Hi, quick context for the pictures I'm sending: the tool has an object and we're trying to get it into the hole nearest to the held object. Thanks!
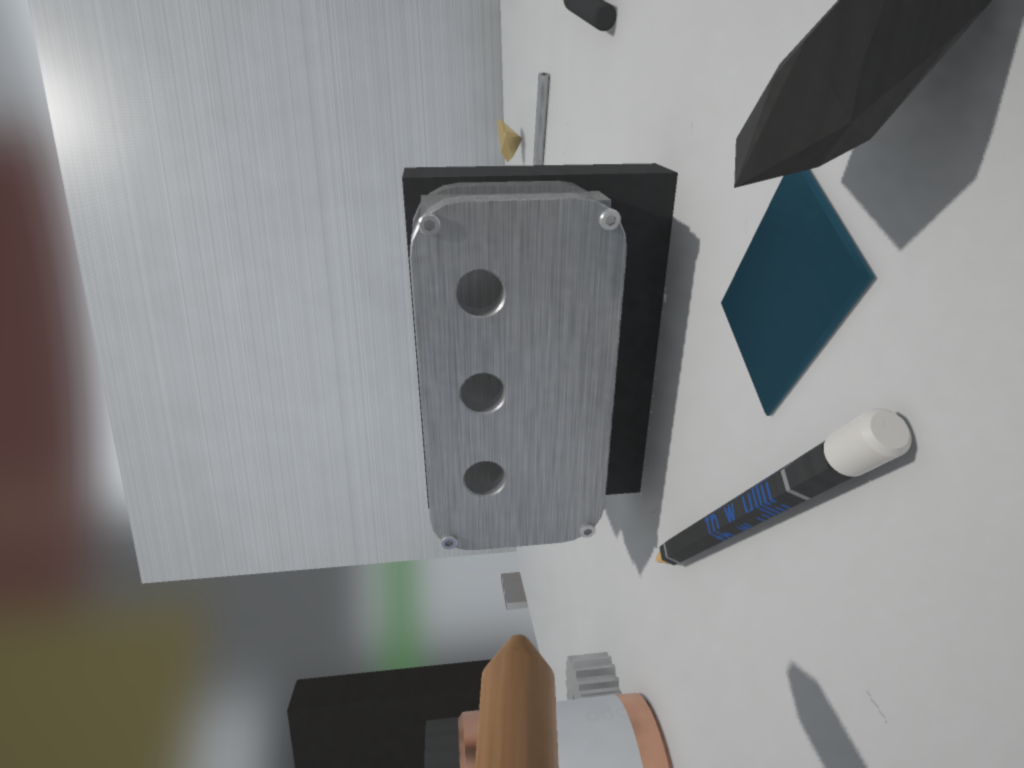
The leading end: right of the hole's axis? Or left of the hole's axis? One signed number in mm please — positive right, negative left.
-0.9
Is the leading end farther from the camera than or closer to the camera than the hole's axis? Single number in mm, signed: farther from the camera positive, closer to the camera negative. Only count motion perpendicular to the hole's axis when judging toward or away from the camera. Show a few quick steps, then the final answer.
Leading end at [518, 642], hole at [482, 394]
Gap along the axis ≈ 80.8 mm
Pushed straight in, it lands at [482, 411]
Its miss has a component of 17.5 px farther from the camera
Scale that way ≈ 3.03 px/mm
Offset = 17.5 / 3.03 = 5.8 mm
Answer: 5.8
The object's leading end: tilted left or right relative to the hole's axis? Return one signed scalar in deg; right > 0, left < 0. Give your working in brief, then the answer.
Leading end at [518, 642]
20 mm back along its center line: [517, 757]
If it were straight, that would be at [536, 755]
The difference has a component of 19.8 px left
At about 6.92 px/mm, that's 19.8 / 6.92 = 2.9 mm
Its tail end leans asin(2.9 / 20) = 8° that way, so its leading end points right
Answer: 8
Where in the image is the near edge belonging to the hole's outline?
[479, 374]
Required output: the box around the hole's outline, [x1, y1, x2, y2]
[460, 374, 504, 413]
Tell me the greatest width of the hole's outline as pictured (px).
44 px
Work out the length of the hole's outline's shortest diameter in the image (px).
38 px
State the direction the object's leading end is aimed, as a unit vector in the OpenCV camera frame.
[0.02, -0.47, 0.88]
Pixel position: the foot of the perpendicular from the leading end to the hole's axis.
[520, 617]
